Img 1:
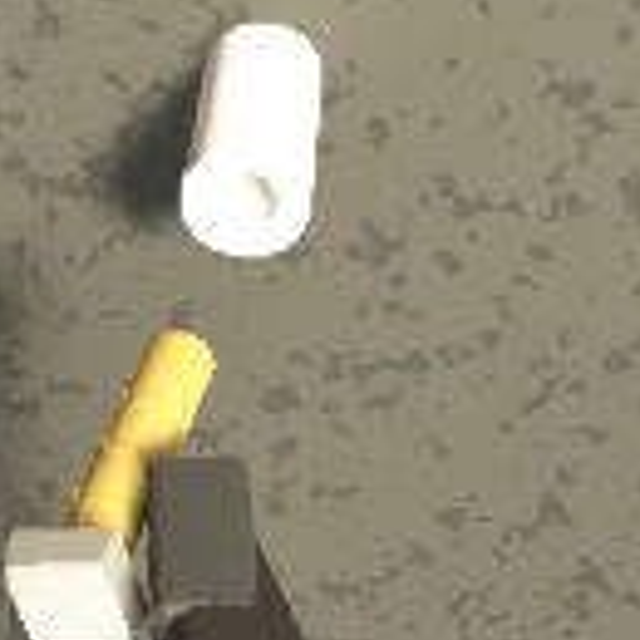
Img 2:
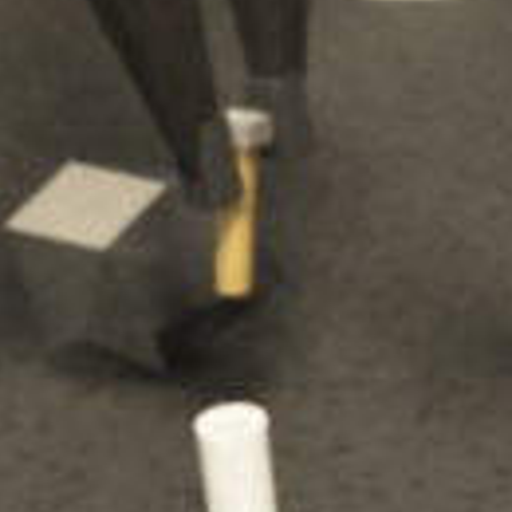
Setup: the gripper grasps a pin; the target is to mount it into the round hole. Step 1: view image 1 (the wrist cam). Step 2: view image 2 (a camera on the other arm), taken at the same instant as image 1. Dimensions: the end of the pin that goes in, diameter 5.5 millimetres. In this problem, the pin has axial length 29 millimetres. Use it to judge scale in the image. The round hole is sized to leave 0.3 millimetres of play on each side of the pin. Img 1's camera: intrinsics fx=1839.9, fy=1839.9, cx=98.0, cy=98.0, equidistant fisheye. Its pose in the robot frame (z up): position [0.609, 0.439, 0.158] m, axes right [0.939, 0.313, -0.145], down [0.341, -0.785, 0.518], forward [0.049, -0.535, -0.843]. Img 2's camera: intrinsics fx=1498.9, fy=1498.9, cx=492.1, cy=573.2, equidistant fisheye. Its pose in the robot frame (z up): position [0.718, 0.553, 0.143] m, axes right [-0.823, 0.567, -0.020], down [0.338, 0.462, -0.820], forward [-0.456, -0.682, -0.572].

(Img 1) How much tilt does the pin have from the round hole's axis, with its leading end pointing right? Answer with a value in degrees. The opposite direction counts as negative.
10
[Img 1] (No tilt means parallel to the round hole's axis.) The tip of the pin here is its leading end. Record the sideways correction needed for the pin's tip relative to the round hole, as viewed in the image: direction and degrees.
Left, 10°
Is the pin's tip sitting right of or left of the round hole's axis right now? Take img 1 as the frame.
Left
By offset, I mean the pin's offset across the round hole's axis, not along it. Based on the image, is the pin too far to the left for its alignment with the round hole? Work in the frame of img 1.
Yes
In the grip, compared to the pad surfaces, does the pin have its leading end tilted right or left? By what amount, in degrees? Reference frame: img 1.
Right, 18°
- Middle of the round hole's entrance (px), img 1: (245, 203)
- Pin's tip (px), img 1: (179, 358)
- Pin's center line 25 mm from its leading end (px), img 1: (80, 574)
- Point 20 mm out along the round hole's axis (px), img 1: (225, 342)
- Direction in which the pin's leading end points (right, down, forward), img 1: [0.31, -0.49, 0.81]
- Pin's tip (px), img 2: (233, 289)
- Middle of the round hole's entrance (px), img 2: (230, 422)
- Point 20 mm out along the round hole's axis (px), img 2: (217, 314)
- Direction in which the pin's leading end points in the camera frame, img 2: [-0.09, 0.88, 0.46]
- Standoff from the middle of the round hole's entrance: 23 mm
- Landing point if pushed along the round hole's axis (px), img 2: (247, 415)
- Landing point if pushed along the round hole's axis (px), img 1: (208, 194)
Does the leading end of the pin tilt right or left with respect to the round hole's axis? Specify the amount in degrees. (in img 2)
Left, 7°
